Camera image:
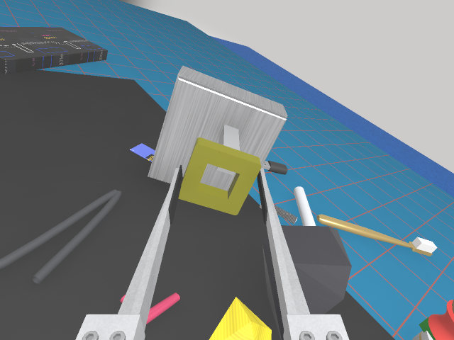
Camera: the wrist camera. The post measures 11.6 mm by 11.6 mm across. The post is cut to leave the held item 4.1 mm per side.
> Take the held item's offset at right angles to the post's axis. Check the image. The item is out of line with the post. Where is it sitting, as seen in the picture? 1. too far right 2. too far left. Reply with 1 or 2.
2
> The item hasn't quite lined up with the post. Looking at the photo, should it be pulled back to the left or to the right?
It should be pulled back to the right.
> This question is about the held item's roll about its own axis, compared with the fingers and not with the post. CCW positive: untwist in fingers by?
+20.7°
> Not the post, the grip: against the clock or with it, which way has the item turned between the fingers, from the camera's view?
with
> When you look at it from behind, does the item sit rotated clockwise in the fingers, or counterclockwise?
clockwise
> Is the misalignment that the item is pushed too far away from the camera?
Yes
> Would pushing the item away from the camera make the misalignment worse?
Yes
